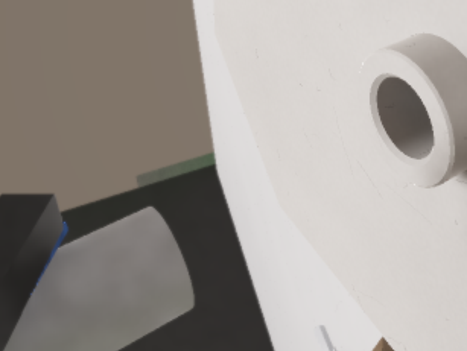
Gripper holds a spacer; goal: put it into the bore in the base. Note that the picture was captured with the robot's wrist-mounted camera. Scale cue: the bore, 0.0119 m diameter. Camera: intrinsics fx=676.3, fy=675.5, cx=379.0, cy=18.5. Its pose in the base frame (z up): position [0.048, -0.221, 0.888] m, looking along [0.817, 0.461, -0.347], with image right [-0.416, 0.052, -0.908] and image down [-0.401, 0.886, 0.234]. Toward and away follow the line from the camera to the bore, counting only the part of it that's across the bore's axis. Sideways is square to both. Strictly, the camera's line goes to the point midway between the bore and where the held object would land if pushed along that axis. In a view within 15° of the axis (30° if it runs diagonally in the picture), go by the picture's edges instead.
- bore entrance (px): [400, 120]

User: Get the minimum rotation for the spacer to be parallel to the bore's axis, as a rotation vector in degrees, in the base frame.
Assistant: [0, 0, 0]
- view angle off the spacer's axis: 78 deg
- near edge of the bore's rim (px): [422, 108]

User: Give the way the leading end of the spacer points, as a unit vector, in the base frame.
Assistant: [0.25, 0.05, -0.97]

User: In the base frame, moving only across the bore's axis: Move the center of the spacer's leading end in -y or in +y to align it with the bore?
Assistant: -y

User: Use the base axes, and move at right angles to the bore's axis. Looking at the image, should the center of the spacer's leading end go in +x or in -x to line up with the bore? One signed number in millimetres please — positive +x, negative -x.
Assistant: 1.1
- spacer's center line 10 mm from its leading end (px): [72, 306]
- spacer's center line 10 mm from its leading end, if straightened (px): [72, 306]
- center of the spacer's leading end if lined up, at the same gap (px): [161, 234]
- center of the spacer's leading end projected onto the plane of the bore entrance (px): [405, 138]
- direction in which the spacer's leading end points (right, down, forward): [0.78, -0.28, 0.56]
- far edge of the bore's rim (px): [380, 130]
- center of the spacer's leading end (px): [169, 257]
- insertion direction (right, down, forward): [0.78, -0.28, 0.56]
